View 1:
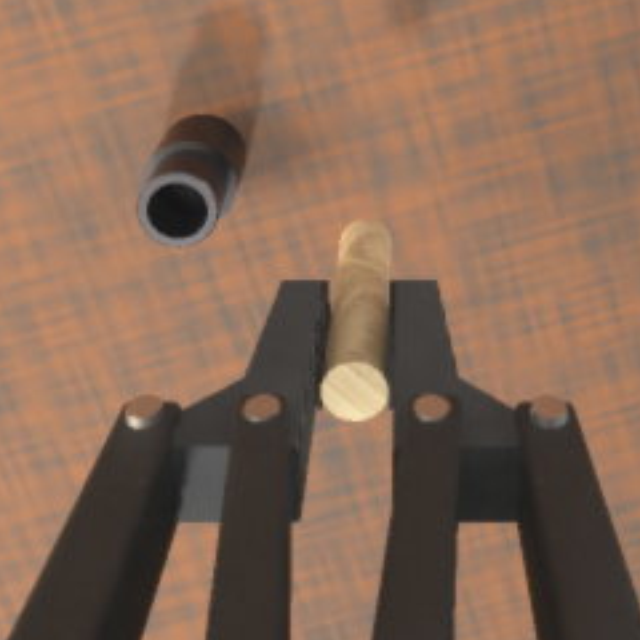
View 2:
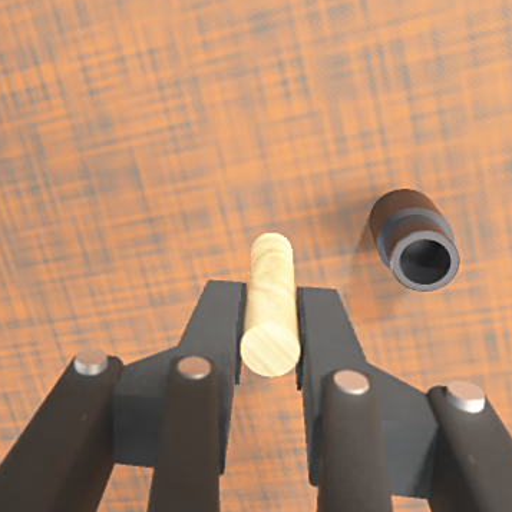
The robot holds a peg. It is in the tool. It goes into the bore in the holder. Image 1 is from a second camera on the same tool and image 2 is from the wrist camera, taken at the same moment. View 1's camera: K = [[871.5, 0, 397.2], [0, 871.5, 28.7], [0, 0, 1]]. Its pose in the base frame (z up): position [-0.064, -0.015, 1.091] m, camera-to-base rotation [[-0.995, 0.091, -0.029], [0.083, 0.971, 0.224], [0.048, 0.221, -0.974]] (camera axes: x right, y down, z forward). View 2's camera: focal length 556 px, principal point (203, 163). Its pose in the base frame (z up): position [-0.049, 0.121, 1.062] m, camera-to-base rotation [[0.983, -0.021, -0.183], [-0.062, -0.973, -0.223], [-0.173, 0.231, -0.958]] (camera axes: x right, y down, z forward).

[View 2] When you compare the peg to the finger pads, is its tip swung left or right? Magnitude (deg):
0 degrees
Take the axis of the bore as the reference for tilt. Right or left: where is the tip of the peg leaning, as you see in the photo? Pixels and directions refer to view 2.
left
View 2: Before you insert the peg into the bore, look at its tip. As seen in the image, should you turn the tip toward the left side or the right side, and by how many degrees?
The right side, 3 degrees
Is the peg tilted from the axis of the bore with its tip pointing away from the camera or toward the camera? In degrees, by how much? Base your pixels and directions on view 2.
1 degree away
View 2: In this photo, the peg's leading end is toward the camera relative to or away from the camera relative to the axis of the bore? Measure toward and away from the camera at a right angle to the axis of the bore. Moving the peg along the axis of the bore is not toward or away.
toward
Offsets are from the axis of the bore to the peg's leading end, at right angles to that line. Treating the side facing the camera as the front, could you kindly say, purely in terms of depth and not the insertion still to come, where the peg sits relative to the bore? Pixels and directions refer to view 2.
In front of it
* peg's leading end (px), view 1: (365, 242)
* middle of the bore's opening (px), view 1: (177, 210)
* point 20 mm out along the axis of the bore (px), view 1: (156, 255)
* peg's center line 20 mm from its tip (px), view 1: (361, 295)
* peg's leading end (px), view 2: (271, 251)
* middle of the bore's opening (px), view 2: (424, 262)
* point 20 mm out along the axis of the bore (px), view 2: (443, 297)
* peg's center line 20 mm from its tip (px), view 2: (271, 285)
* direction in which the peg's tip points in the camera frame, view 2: [0.12, -0.21, 0.97]
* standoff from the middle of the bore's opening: 10 mm
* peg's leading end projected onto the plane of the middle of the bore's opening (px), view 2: (273, 237)
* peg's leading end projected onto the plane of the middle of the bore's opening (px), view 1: (365, 221)
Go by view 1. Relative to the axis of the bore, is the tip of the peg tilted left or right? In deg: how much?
2 degrees right
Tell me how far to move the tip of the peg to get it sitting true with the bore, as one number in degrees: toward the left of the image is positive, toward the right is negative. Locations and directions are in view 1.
2°
